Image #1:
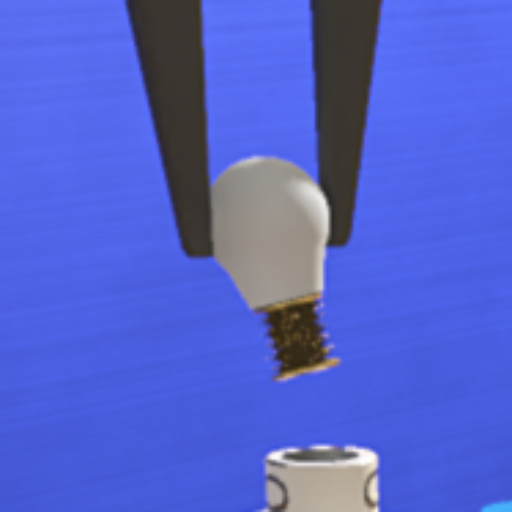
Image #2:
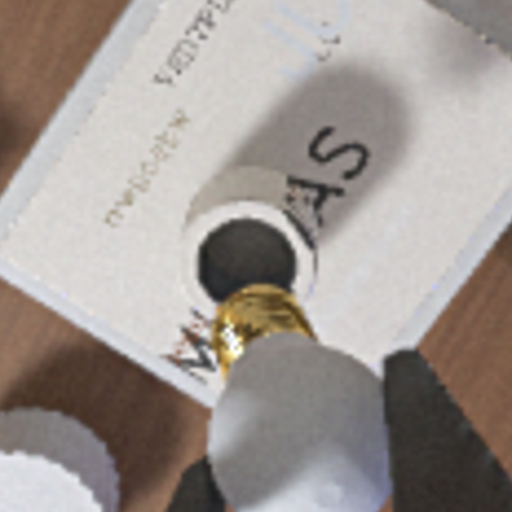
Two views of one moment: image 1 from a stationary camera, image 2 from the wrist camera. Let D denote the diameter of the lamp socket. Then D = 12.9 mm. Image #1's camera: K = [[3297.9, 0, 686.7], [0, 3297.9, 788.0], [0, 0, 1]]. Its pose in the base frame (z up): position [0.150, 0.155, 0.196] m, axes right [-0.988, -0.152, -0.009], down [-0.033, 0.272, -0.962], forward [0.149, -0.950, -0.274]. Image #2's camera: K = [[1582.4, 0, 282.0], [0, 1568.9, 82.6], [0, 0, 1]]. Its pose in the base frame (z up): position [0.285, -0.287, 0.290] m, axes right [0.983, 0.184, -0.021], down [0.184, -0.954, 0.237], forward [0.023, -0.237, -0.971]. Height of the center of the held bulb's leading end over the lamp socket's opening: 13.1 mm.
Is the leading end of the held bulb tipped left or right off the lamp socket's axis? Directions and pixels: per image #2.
Left
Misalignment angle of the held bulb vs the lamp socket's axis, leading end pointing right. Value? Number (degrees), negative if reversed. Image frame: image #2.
-14
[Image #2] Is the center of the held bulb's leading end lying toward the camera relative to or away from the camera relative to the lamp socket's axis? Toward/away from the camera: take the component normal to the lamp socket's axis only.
Away
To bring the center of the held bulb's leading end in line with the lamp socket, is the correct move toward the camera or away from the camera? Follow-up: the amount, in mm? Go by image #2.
Toward, 2.8 mm
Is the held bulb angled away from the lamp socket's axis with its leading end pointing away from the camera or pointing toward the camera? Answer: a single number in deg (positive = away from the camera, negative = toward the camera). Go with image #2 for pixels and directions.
-5
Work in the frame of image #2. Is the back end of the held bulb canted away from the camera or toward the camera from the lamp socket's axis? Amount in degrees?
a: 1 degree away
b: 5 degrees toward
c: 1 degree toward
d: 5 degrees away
d
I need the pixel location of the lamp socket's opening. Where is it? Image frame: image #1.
(320, 455)
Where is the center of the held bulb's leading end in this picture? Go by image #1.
(306, 372)
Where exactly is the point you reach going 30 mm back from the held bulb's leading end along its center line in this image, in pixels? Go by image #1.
(256, 189)
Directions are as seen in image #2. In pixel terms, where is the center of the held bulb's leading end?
(257, 328)
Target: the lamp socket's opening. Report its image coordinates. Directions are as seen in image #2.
(246, 265)
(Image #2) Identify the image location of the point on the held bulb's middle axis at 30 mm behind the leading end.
(317, 468)
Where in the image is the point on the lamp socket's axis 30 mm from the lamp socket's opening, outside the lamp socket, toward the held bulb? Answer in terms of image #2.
(234, 362)
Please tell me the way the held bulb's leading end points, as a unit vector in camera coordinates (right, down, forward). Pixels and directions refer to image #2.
[-0.21, -0.33, 0.92]
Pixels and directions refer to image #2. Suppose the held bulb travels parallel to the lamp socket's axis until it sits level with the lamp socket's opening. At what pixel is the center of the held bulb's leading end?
(261, 288)
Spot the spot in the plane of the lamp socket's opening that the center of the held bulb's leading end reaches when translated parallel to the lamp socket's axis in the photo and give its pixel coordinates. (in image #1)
(310, 452)
